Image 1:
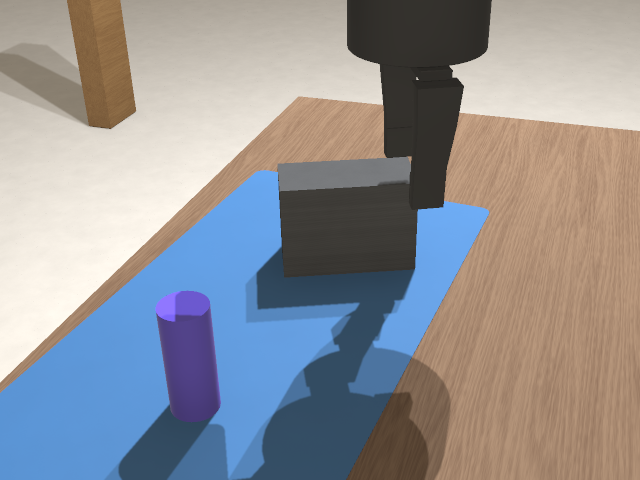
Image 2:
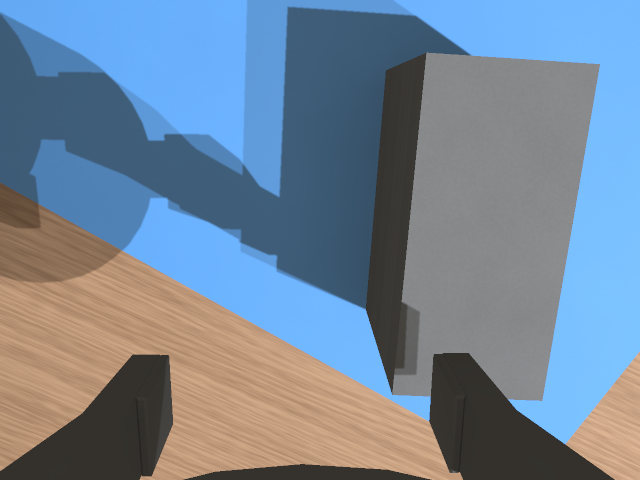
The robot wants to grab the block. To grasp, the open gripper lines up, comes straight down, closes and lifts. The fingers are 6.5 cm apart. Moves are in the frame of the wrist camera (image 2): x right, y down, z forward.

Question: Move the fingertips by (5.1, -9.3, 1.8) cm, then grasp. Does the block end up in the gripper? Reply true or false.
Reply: true
